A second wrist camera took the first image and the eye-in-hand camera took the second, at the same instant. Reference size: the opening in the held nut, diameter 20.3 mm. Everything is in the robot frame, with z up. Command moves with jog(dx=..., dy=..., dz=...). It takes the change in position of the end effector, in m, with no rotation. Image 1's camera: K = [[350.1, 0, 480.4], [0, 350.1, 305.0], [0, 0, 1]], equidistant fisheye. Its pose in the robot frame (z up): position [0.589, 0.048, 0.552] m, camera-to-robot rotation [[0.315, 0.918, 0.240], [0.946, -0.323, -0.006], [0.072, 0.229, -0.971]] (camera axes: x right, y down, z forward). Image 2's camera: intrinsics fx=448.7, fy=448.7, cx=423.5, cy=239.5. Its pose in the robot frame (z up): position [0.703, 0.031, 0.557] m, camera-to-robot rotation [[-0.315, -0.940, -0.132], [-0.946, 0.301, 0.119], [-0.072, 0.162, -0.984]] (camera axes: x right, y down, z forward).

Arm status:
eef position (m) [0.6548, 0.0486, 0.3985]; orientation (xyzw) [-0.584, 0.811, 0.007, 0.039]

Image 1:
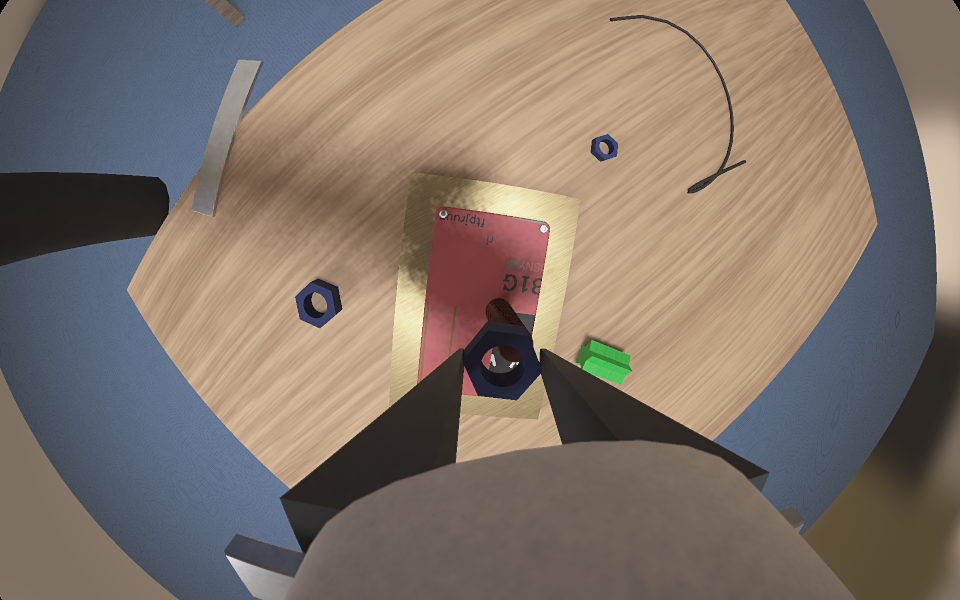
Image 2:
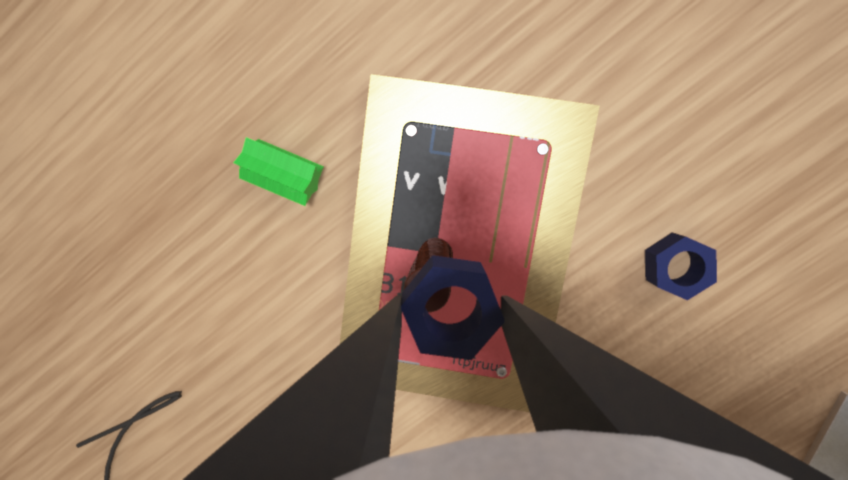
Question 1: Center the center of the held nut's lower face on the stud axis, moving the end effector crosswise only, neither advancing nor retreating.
jog(dx=0.0029, dy=0.0091, dz=0.0000)
